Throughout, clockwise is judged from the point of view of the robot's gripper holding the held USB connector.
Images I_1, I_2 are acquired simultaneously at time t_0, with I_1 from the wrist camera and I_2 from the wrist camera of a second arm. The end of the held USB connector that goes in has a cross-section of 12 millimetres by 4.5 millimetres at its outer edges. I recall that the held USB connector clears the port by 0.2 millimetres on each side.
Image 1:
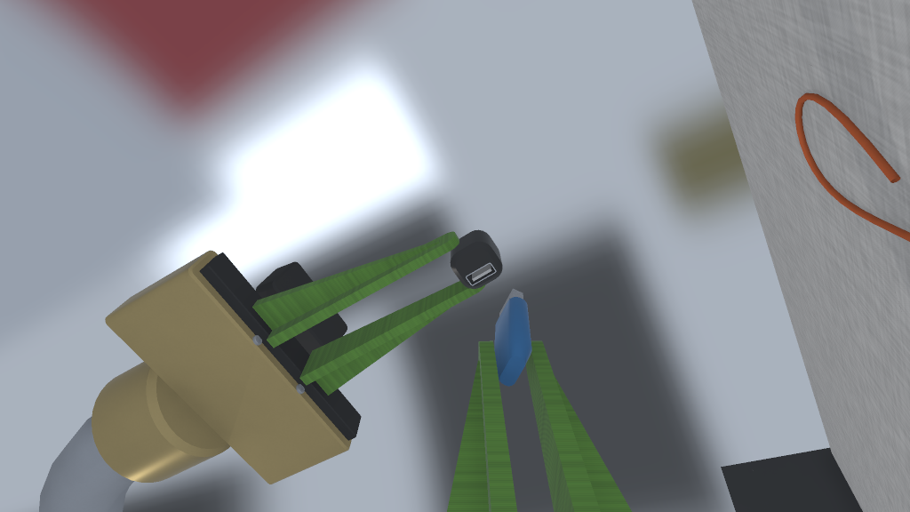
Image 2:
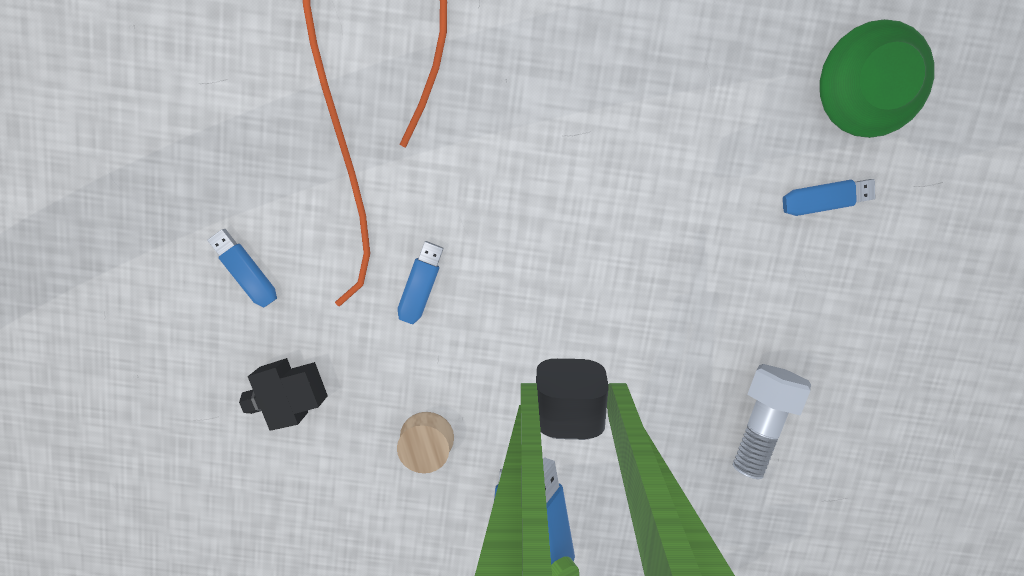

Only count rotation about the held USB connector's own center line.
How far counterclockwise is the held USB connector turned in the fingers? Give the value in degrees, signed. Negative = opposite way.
-25
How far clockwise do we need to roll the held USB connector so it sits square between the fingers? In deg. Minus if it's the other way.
-25
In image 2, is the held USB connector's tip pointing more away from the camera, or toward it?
Toward
